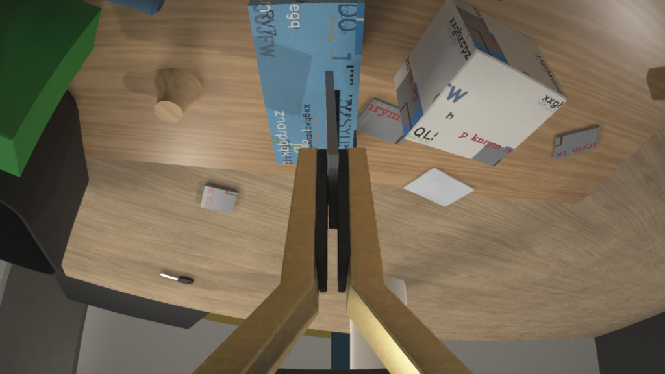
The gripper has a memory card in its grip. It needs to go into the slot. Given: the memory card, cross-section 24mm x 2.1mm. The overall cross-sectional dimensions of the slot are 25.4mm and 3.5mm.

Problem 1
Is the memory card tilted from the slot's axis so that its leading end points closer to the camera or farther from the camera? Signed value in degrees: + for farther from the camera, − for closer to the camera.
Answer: 9

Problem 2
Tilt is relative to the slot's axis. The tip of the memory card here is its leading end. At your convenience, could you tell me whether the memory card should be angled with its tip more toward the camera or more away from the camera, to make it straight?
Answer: Toward

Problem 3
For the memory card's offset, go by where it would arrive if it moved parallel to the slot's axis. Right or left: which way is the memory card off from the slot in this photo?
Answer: It's off to the left.

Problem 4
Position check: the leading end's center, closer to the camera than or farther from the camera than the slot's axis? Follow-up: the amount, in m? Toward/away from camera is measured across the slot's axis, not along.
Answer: 0.0110 m closer

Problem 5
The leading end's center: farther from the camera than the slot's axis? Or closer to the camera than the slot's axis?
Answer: closer

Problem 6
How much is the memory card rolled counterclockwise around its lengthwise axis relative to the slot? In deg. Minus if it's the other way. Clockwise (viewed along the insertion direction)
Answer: 0

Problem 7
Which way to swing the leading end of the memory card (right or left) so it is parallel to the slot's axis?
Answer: right

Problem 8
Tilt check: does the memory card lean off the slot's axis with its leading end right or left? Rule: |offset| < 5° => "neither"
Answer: neither
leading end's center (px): (329, 108)
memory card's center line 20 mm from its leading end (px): (331, 157)
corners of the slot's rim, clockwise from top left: (328, 89), (340, 89), (339, 146), (328, 146)
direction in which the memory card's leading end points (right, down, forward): [-0.03, -0.74, 0.67]
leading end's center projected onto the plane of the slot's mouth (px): (329, 94)
